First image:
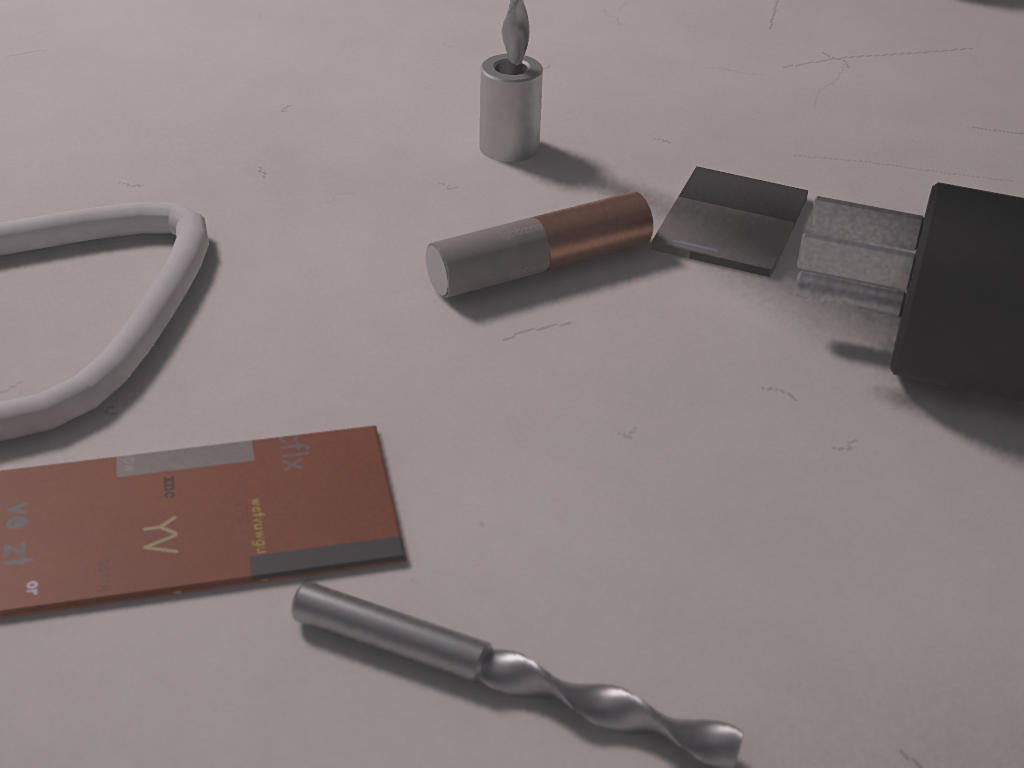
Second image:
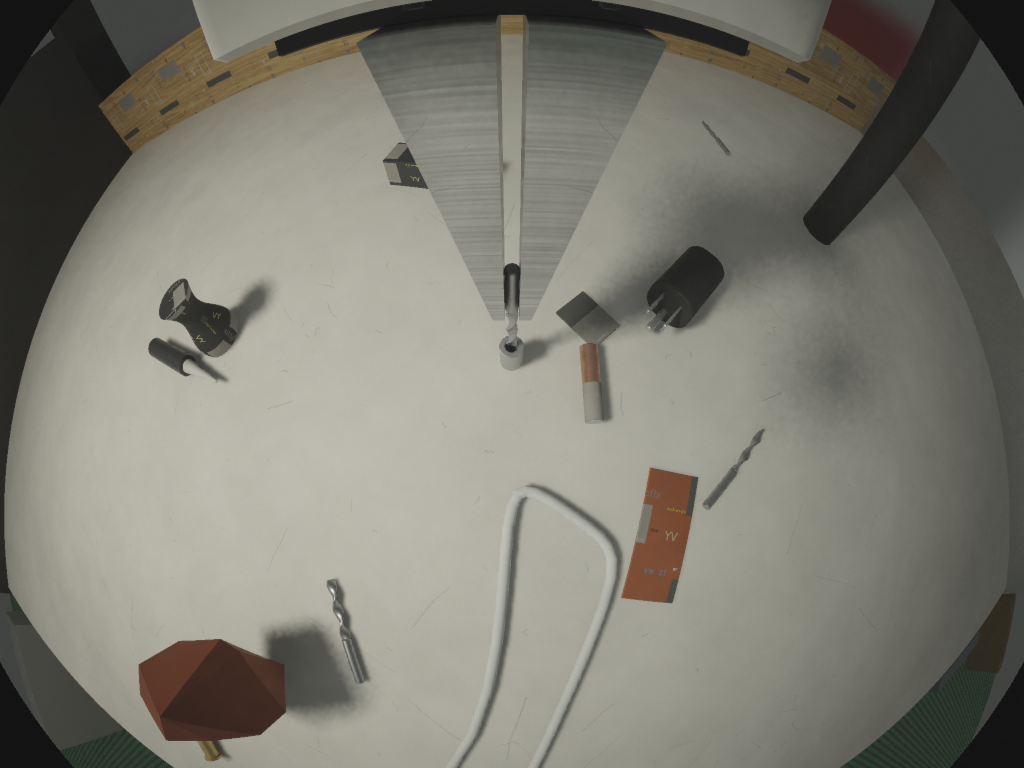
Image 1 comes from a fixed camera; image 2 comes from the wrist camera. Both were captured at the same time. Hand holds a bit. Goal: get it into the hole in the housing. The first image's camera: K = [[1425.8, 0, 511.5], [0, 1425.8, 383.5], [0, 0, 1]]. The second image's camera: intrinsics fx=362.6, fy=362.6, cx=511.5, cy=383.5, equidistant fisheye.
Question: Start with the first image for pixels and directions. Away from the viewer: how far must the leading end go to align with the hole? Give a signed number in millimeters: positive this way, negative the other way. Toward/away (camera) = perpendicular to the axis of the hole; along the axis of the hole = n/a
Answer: 0
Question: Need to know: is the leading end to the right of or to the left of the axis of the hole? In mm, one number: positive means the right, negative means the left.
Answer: 1
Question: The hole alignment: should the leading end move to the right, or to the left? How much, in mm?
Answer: 1 mm left
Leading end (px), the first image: (514, 58)
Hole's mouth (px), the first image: (511, 66)
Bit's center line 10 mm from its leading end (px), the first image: (516, 13)
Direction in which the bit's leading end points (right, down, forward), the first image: [-0.03, 0.78, 0.62]
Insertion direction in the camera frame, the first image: [-0.03, 0.78, 0.62]
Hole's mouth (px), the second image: (511, 346)
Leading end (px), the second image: (511, 343)
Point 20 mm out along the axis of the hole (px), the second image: (511, 328)
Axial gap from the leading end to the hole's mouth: 2 mm
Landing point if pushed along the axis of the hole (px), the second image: (511, 344)
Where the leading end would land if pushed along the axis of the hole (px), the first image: (514, 65)
